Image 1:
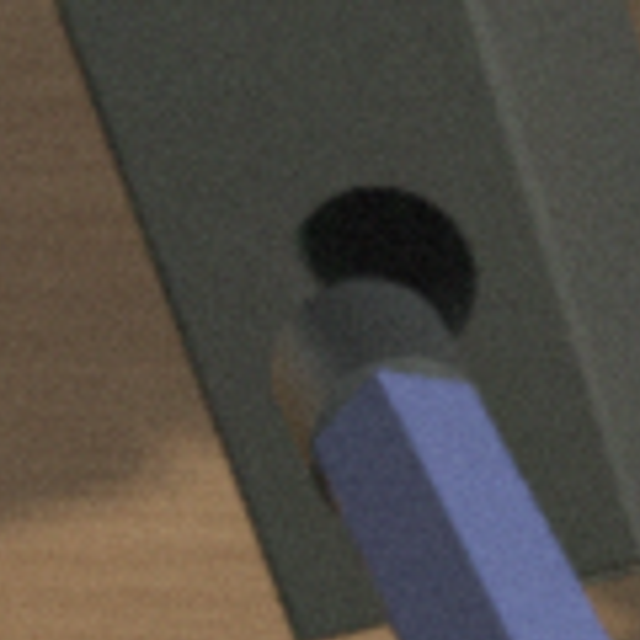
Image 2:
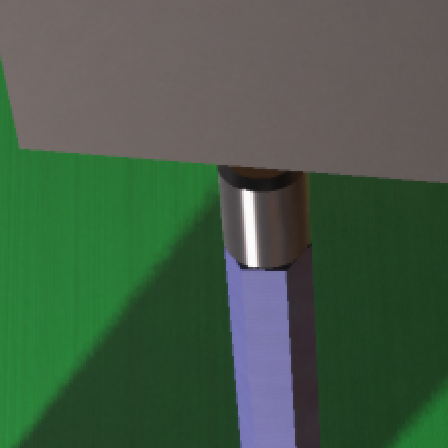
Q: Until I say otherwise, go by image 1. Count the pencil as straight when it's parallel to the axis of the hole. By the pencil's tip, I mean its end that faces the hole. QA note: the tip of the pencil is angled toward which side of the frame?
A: Left
